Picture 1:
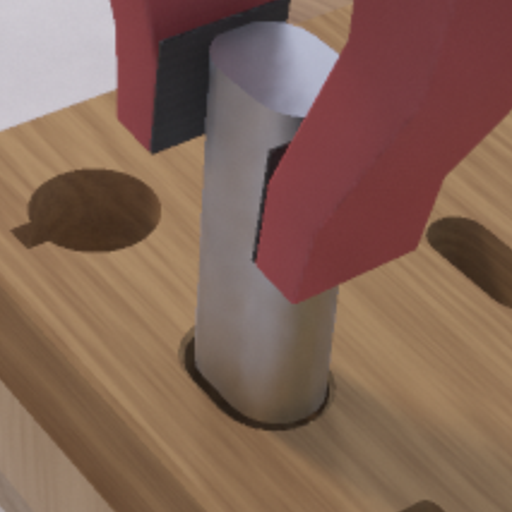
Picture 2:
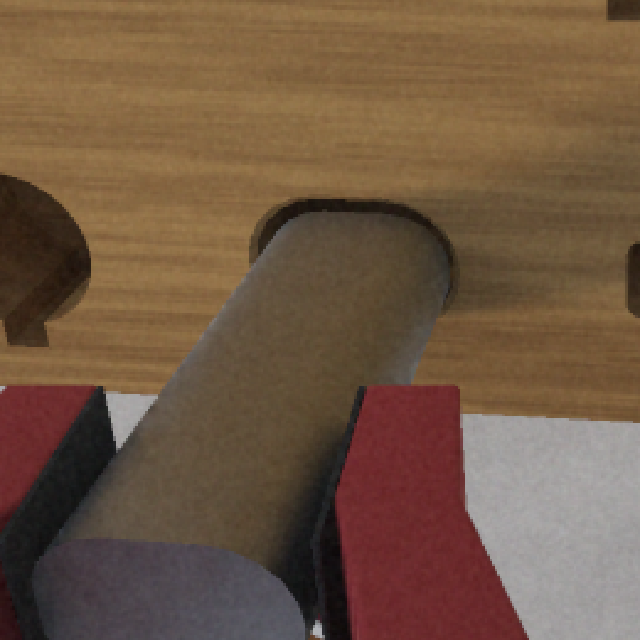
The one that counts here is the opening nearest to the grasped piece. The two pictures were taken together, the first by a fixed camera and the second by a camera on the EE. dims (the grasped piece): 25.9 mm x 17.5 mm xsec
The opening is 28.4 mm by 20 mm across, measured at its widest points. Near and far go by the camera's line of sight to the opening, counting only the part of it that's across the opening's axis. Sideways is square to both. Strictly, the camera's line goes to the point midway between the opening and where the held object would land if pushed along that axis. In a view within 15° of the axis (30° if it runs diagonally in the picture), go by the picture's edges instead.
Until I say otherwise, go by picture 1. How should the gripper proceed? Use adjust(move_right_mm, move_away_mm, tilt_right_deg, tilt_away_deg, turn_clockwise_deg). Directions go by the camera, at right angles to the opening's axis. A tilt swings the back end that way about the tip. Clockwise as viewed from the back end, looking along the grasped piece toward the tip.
adjust(-0.6, 0.7, 0, 0, 0)
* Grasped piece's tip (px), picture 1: (259, 372)
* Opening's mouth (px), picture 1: (256, 369)
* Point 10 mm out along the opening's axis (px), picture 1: (260, 327)
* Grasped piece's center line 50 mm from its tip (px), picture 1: (280, 135)
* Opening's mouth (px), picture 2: (353, 266)
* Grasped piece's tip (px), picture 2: (359, 267)
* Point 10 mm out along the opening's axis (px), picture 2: (332, 304)
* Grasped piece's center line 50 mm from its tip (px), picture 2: (219, 519)
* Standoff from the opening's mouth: 0.2 mm
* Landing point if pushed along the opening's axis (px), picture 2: (360, 266)
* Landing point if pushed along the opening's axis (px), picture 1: (259, 373)
